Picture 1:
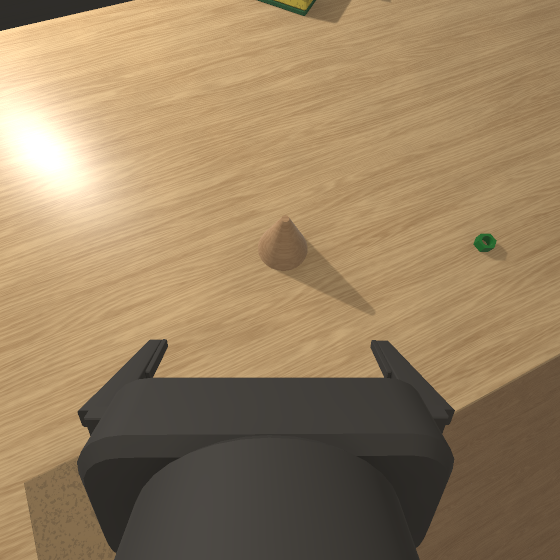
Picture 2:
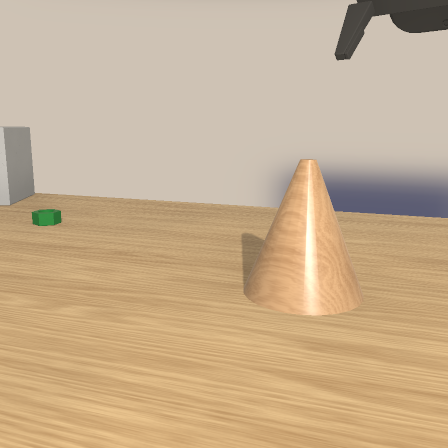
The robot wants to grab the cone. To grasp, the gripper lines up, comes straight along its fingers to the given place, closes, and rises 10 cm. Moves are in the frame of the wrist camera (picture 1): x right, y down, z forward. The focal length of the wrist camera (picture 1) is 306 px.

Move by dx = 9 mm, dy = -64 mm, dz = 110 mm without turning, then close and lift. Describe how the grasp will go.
It slips out as the fingers close.
